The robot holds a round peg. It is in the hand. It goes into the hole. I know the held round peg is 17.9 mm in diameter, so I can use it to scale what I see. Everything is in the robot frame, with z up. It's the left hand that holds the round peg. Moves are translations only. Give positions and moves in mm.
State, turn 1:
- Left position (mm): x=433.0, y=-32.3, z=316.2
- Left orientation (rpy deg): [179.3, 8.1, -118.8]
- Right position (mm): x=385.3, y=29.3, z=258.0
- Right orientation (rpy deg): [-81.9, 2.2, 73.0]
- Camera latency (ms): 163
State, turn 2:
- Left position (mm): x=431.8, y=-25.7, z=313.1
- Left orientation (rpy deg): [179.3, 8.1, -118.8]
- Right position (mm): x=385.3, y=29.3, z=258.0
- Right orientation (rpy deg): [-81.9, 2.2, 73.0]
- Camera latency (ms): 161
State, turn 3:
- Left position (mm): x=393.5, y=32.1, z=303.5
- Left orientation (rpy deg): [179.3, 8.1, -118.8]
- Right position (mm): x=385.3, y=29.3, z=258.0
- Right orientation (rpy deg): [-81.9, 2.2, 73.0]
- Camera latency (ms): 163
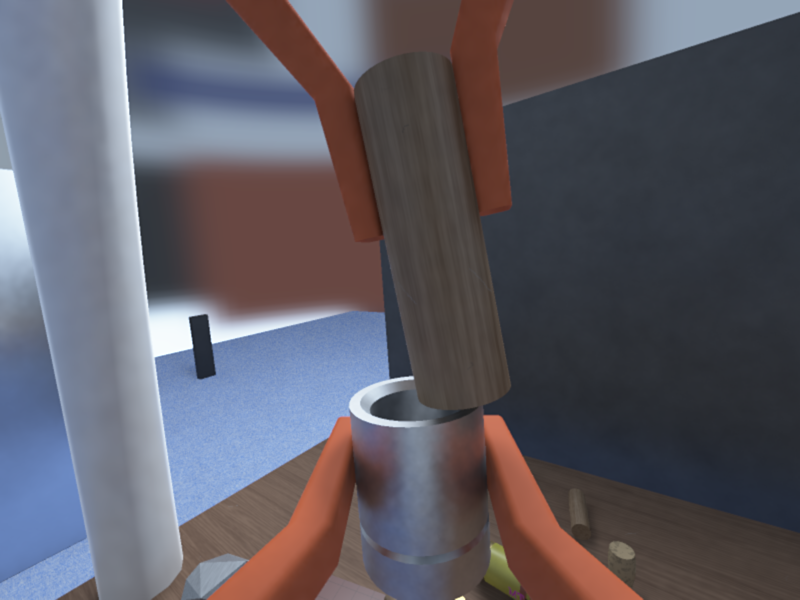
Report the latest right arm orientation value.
[-81.9, 2.2, 73.0]

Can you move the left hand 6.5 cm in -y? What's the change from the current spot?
x=0.0, y=-65.0, z=0.0
